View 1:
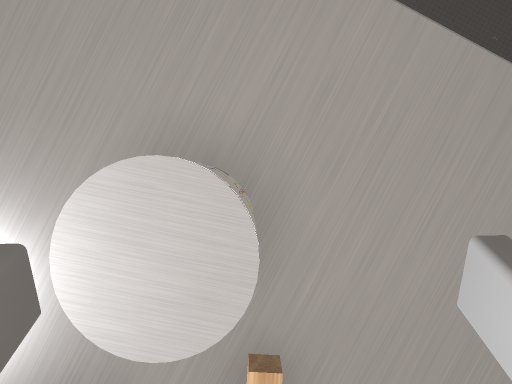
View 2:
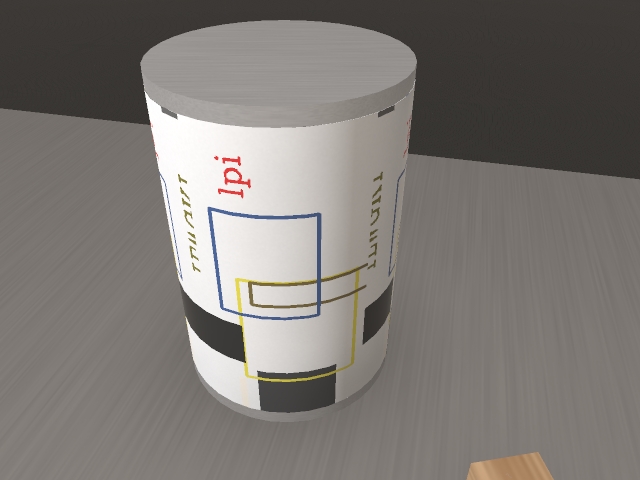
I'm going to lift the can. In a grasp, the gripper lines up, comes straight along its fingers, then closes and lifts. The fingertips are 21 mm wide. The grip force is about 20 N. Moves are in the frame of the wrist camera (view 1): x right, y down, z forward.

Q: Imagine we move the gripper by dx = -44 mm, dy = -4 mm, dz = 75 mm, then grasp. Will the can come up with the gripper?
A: Yes

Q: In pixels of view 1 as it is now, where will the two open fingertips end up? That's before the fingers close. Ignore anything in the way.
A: (18, 234) and (272, 230)

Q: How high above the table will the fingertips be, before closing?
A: 84 mm
